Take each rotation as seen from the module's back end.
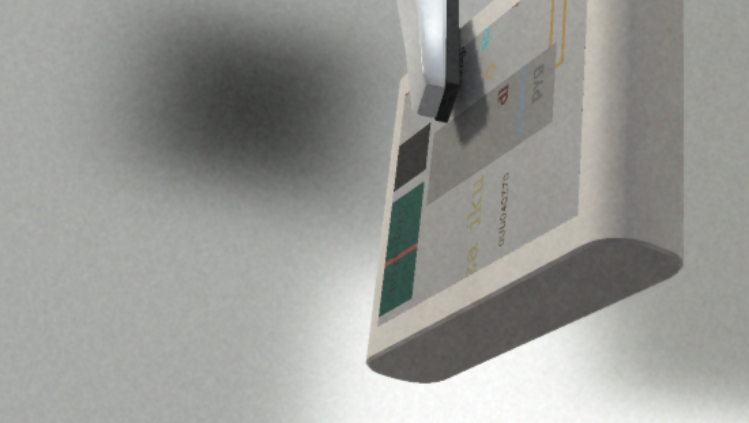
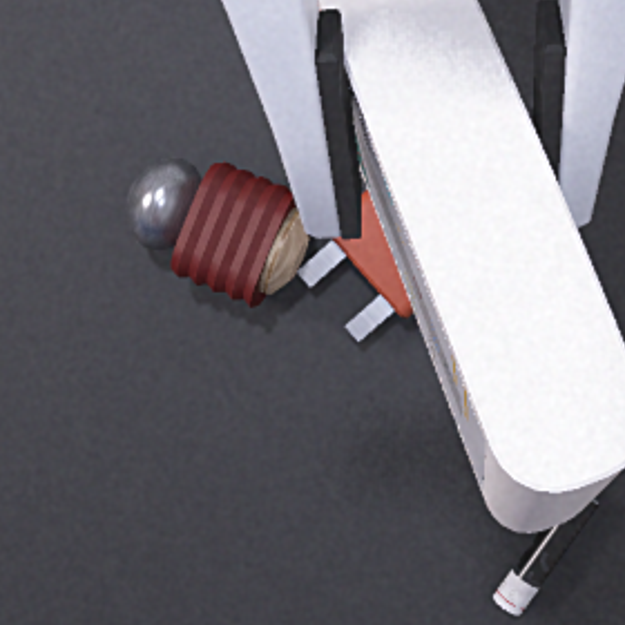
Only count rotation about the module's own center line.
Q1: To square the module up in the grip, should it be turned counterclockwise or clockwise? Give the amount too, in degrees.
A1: 18° clockwise
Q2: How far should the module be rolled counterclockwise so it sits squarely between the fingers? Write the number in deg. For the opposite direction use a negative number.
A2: -18
